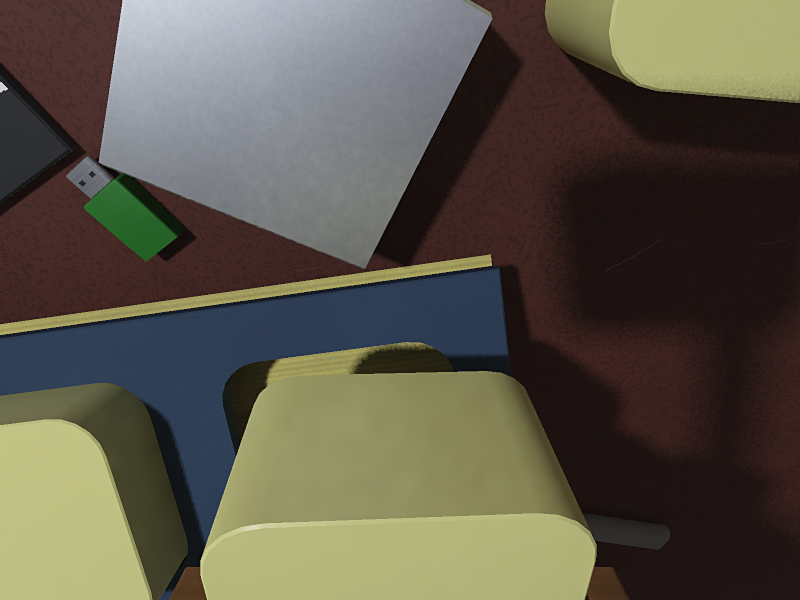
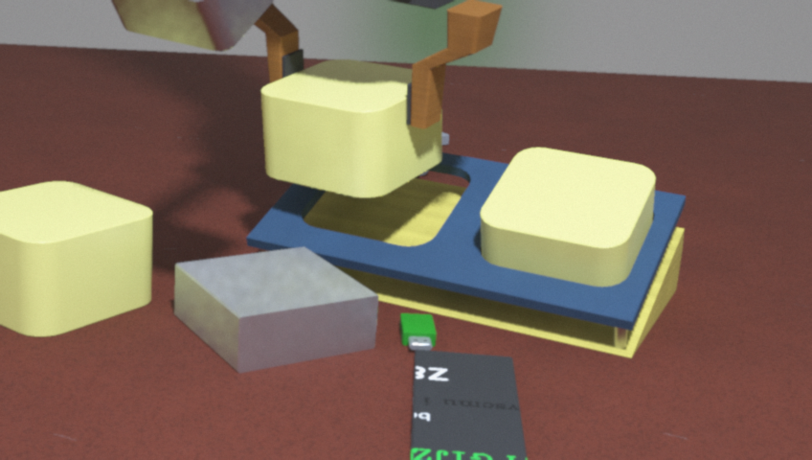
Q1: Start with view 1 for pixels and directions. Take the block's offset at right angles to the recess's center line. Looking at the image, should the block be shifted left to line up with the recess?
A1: Yes

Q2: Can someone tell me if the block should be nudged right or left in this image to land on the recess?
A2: It should be nudged left.

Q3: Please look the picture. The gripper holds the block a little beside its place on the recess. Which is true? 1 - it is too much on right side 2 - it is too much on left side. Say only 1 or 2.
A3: 1

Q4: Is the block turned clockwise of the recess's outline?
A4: Yes.

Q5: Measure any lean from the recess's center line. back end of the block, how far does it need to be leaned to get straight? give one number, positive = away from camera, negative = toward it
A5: -11.3°

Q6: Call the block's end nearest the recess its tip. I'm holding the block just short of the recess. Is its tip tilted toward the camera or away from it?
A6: Toward the camera.

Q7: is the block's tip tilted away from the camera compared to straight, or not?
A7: no

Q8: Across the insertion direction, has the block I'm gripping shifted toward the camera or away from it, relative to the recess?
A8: It has shifted toward the camera.

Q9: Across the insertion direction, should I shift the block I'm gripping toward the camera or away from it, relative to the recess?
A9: I should shift it away from the camera.

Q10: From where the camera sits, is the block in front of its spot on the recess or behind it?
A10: in front

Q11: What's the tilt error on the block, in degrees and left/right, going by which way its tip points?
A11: 6.1° left

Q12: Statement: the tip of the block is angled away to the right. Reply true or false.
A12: false
